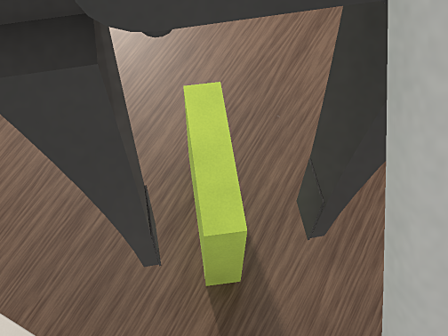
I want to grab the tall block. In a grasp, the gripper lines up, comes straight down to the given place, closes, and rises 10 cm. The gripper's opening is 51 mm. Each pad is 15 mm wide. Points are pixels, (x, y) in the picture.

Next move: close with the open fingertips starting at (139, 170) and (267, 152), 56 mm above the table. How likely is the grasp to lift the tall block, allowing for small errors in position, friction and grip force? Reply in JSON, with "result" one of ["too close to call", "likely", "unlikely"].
{"result": "likely"}
